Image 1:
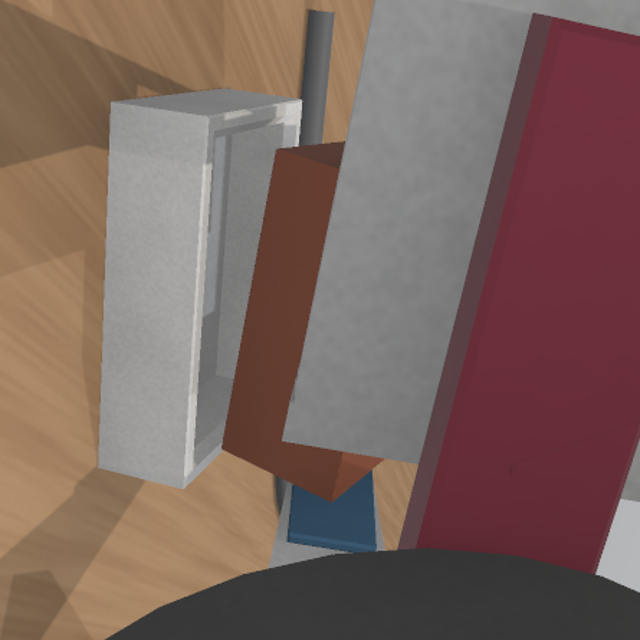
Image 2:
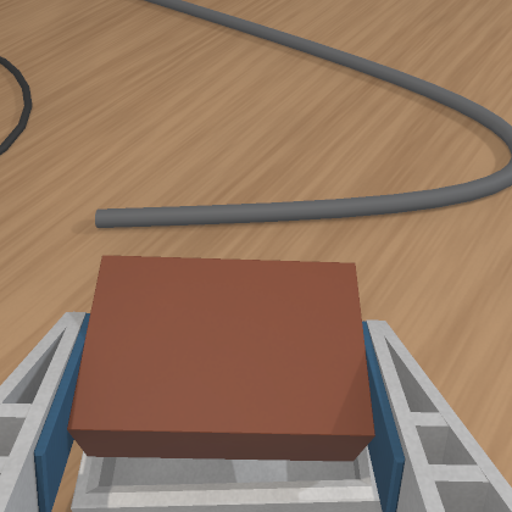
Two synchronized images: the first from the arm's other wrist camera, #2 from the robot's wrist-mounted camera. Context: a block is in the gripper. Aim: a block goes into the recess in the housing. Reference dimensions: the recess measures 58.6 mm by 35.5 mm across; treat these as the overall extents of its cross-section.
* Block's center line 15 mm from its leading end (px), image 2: (225, 352)
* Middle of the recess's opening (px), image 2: (230, 396)
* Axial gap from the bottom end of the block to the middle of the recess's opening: 10.2 mm
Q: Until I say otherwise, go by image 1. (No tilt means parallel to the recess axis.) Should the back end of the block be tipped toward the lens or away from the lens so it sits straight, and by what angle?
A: Away from the lens, 9°
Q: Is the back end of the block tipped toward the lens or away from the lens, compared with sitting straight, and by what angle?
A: Toward the lens, 9°
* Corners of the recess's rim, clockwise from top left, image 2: (125, 332), (341, 325), (361, 475), (96, 482)
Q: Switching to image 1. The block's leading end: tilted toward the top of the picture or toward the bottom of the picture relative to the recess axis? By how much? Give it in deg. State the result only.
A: 9 deg up
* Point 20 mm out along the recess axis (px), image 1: (345, 299)
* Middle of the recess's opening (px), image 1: (248, 281)
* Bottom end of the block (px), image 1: (297, 287)
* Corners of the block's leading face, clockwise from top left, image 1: (275, 148), (369, 138), (315, 393), (220, 448)
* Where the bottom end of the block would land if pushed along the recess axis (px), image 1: (249, 277)
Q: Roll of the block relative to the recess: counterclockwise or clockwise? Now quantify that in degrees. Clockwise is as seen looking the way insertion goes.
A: 1 deg clockwise
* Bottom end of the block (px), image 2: (224, 373)
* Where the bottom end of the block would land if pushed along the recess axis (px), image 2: (228, 395)
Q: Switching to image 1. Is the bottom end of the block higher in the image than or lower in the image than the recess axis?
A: Higher
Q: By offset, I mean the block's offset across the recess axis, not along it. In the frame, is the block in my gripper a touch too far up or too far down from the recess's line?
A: up
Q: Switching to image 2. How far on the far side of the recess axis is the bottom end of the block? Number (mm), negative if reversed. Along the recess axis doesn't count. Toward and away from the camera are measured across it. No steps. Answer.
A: +0.4
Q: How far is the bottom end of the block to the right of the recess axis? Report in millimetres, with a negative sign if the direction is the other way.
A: -0.5
